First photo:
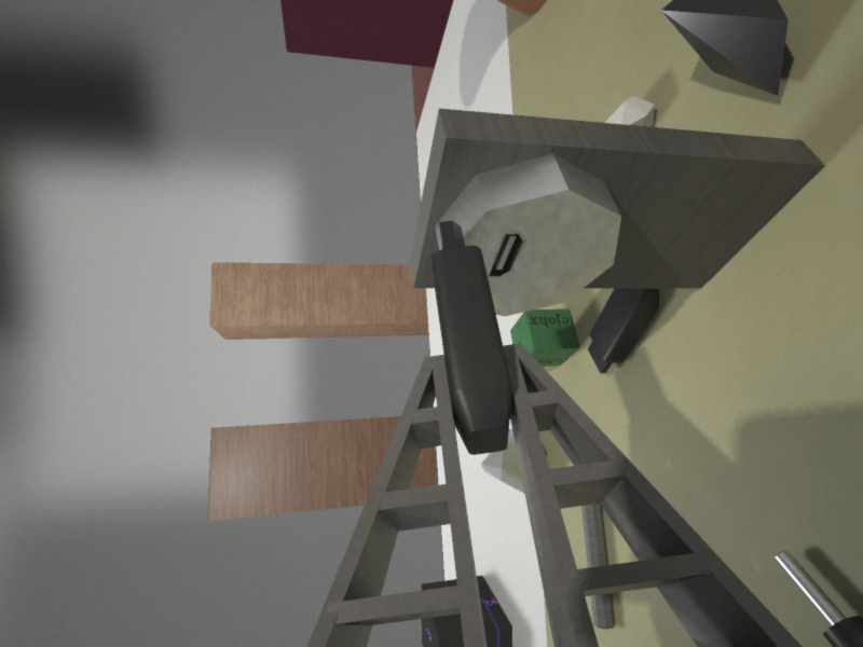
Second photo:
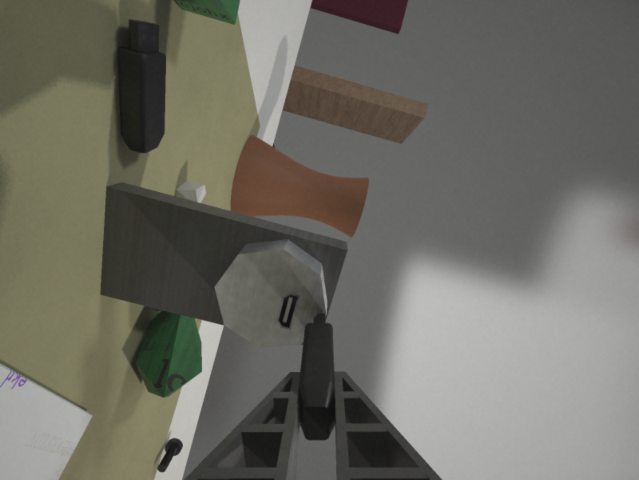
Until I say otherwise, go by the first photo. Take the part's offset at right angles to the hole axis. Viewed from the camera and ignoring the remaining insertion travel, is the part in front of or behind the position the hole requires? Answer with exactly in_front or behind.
in_front
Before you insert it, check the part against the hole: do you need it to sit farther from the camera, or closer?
Farther
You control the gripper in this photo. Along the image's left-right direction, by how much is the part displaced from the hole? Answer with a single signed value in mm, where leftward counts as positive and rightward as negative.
+11.1 mm
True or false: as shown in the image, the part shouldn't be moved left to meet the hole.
True
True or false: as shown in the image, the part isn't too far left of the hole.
False
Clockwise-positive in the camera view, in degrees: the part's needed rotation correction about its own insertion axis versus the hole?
16°
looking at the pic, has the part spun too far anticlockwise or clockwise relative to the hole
anticlockwise
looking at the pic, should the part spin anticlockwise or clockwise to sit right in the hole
clockwise
